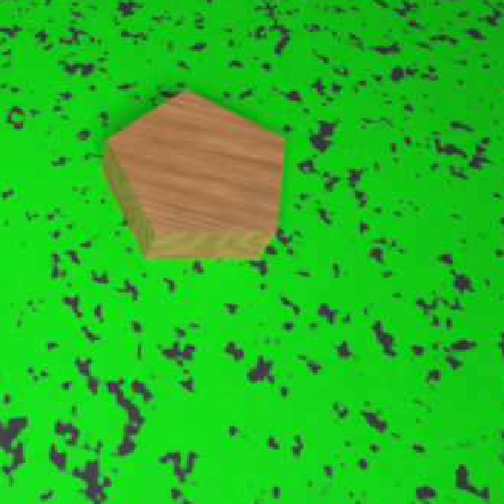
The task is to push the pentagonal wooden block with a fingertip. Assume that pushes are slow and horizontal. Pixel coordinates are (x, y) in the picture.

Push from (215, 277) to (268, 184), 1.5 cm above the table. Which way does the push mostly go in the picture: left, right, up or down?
up

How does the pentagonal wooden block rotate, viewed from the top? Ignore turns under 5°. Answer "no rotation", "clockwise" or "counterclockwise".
counterclockwise
